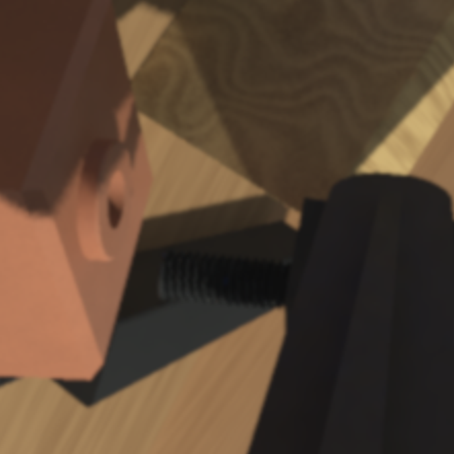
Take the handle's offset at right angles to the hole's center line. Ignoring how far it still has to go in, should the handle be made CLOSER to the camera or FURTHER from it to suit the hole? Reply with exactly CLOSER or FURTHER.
CLOSER
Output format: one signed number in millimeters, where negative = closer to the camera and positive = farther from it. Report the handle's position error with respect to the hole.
5.6
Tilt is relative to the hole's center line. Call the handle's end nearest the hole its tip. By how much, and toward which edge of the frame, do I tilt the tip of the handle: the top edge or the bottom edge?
2.9° toward the bottom edge
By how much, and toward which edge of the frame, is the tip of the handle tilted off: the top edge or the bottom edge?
2.9° toward the top edge
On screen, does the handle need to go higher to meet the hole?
Yes
